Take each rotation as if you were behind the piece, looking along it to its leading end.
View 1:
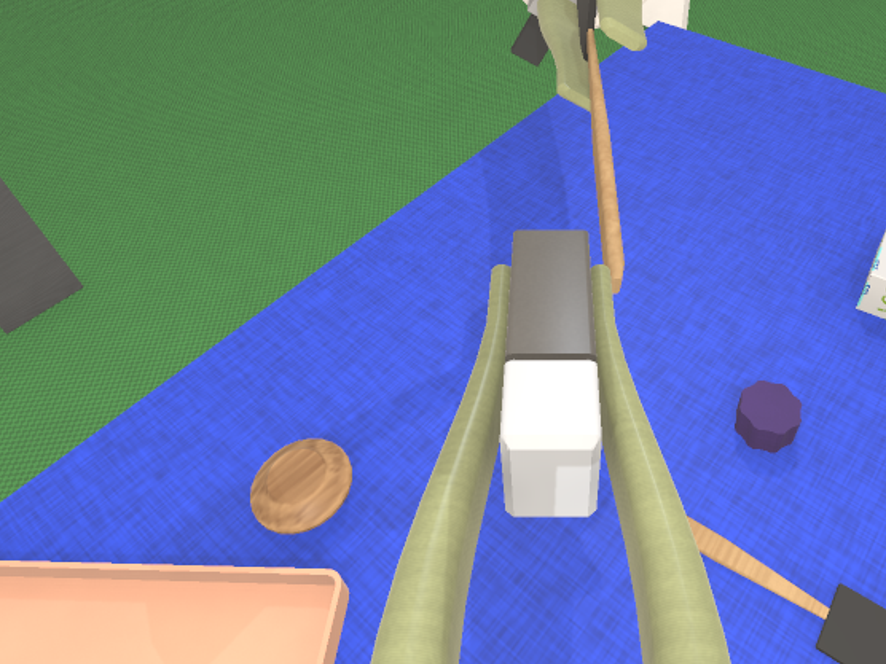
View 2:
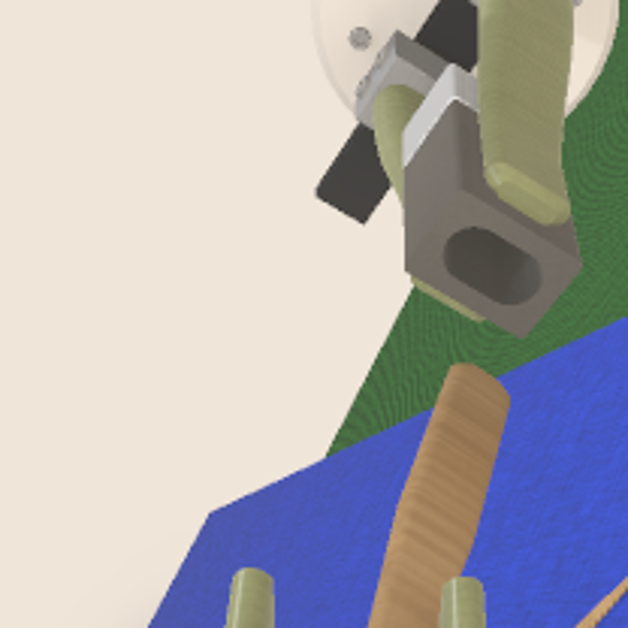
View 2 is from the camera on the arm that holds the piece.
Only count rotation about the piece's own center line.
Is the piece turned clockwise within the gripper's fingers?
yes
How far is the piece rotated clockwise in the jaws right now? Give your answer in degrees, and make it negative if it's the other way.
29
